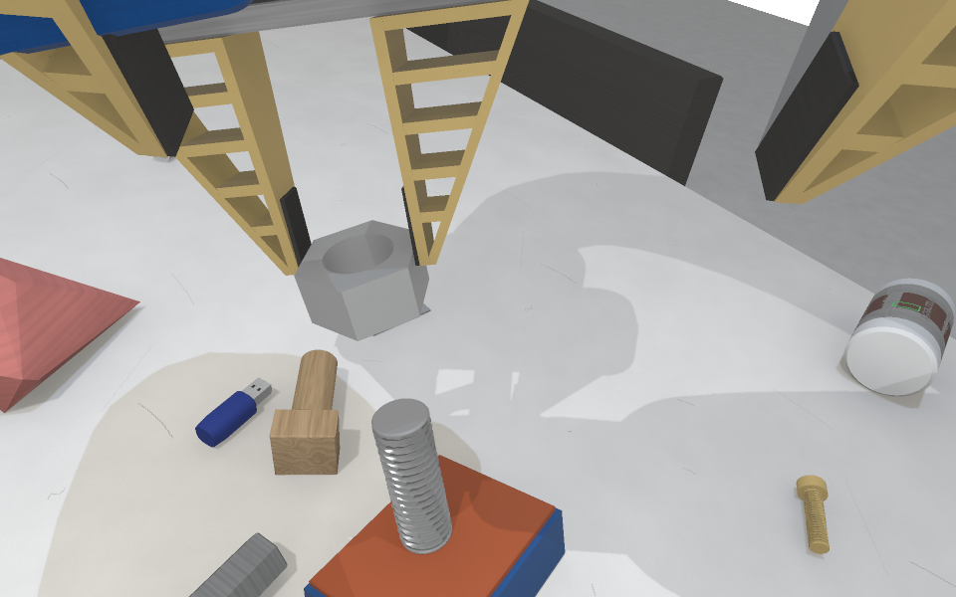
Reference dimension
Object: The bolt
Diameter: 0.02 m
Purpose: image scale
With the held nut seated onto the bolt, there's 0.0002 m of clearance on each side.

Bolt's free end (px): (399, 415)
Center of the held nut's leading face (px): (372, 301)
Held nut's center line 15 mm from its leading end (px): (359, 259)
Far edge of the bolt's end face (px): (396, 399)
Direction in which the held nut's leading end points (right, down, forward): [0.14, 0.80, 0.59]
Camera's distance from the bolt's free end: 21.0 cm
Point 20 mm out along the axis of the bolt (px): (388, 365)
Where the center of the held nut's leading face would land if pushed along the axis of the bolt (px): (399, 417)
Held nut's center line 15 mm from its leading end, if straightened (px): (362, 255)
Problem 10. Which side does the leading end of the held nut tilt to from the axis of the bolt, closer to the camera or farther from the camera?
Farther
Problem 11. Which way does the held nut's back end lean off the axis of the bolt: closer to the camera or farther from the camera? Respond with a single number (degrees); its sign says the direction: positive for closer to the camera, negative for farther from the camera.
8
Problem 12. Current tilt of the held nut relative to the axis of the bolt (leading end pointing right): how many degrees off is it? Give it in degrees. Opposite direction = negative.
3
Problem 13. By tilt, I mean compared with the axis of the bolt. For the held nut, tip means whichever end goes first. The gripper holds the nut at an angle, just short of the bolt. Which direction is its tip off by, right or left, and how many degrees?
Right, 3 degrees
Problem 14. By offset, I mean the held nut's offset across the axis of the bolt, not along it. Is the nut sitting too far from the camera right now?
No
